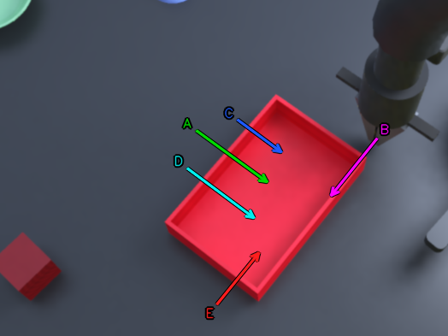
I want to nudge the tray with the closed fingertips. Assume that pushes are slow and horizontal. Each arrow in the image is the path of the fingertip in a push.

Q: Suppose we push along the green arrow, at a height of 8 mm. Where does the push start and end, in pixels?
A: From (196, 130) to (266, 181)

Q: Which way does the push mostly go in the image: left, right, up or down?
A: right

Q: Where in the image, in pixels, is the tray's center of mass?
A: (267, 197)

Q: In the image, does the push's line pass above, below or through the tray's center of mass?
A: Above it

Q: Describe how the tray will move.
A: It slides, and turns clockwise by about 5° (seen from above).
